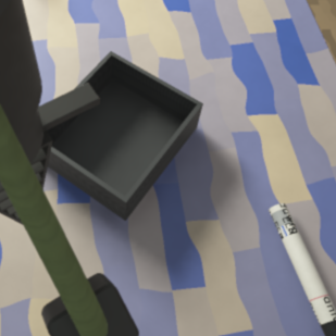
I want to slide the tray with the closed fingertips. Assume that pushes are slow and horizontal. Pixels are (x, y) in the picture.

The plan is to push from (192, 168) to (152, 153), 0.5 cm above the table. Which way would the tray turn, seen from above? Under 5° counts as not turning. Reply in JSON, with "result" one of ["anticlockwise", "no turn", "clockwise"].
{"result": "no turn"}
